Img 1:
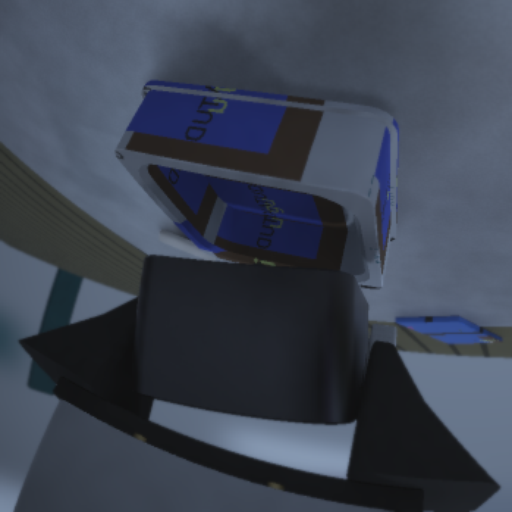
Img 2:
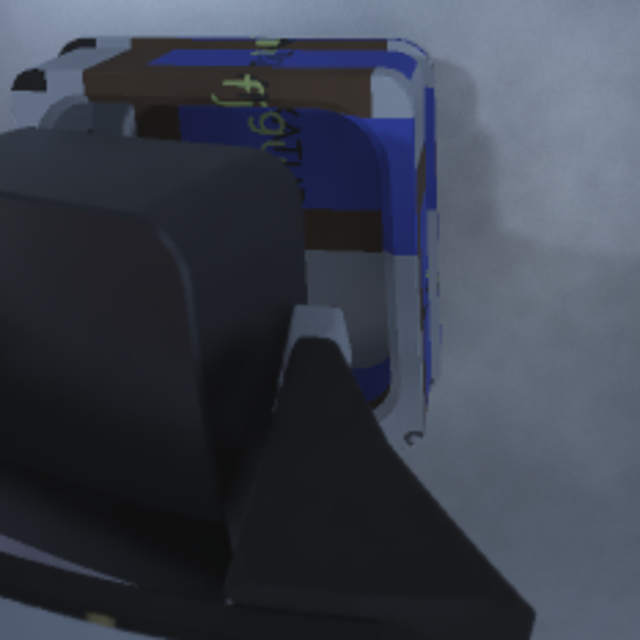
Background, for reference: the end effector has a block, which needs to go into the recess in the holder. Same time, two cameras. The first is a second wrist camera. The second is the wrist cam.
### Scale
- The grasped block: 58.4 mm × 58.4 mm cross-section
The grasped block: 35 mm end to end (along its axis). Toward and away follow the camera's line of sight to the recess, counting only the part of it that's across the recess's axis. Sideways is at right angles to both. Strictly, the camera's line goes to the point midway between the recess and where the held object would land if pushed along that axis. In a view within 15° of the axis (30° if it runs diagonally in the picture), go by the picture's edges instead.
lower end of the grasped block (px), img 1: (267, 286)
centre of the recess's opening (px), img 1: (260, 235)
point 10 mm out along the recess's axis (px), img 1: (252, 265)
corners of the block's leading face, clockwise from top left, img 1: (136, 252), (349, 269), (368, 305), (219, 295)
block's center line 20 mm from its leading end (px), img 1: (263, 353)
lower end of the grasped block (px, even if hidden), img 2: (149, 306)
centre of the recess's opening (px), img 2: (211, 276)
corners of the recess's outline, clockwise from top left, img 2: (36, 102), (376, 112), (393, 426), (93, 395)
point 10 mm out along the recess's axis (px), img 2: (193, 303)
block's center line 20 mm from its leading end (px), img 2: (82, 355)
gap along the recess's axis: 0.0151 m
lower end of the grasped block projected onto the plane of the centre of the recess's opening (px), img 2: (180, 267)
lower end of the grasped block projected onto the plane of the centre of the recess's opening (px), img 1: (279, 240)

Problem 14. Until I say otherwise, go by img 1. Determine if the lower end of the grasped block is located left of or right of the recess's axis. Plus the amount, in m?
0.0061 m right

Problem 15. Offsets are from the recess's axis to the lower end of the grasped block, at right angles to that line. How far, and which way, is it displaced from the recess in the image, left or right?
6.1 mm right

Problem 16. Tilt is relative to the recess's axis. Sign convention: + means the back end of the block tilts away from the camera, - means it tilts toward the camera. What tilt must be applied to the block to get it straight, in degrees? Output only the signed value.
-2

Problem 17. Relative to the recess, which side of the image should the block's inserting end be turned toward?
Right

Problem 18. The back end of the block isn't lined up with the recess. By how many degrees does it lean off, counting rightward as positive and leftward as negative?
+9°
